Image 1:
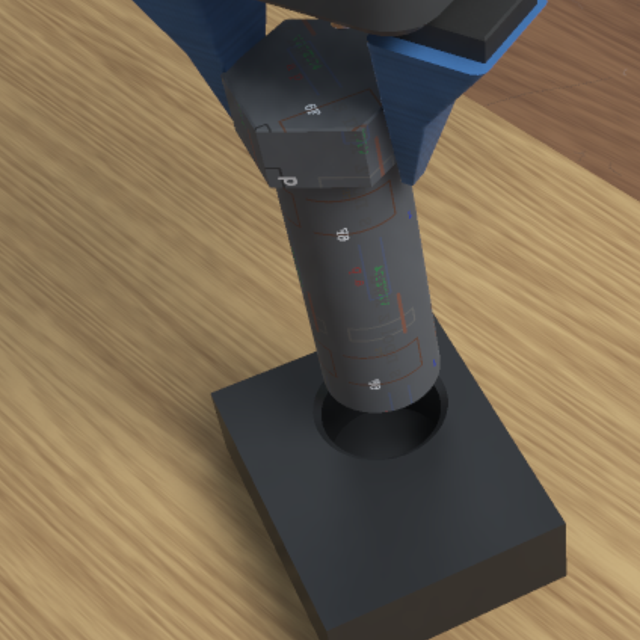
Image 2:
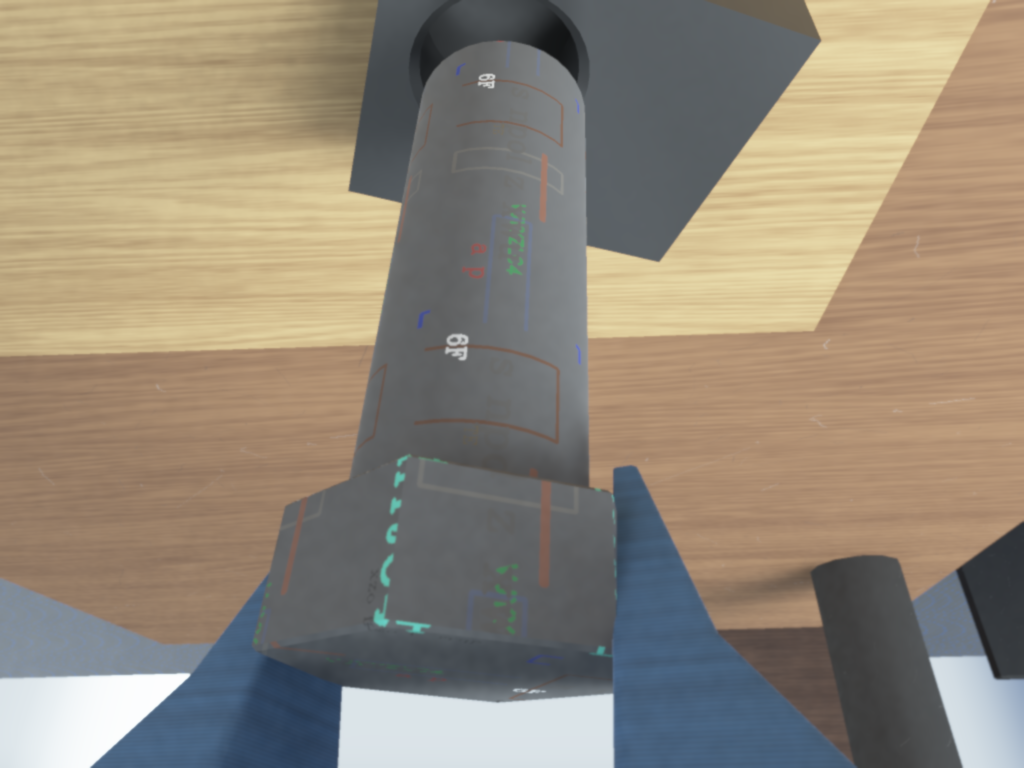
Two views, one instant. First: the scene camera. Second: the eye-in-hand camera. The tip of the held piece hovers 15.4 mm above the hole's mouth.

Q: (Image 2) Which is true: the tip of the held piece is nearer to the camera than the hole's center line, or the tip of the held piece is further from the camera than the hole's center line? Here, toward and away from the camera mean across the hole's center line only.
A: Nearer
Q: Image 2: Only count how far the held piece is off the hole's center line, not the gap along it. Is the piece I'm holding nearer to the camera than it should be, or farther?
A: It's nearer than it should be.
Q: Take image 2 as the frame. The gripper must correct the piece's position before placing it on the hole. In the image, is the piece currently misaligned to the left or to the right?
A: To the right
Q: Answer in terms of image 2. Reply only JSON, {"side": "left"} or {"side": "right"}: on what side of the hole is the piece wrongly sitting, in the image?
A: {"side": "right"}
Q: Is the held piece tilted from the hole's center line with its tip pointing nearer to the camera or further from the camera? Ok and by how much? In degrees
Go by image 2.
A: 0.2 deg nearer
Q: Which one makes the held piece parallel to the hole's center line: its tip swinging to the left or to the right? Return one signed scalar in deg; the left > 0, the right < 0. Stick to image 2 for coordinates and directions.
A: 3.0
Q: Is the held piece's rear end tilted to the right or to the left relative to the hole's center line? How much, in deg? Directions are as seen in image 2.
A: 3.0 deg left
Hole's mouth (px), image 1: (380, 405)
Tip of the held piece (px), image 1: (381, 367)
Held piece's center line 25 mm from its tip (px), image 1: (368, 302)
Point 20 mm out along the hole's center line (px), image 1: (372, 358)
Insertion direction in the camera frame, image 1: [0.01, 0.63, 0.77]
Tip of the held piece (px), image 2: (502, 118)
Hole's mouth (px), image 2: (499, 78)
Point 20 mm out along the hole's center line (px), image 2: (498, 142)
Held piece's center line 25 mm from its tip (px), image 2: (494, 212)
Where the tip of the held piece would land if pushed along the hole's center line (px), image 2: (502, 69)
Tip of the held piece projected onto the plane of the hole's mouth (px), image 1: (387, 402)
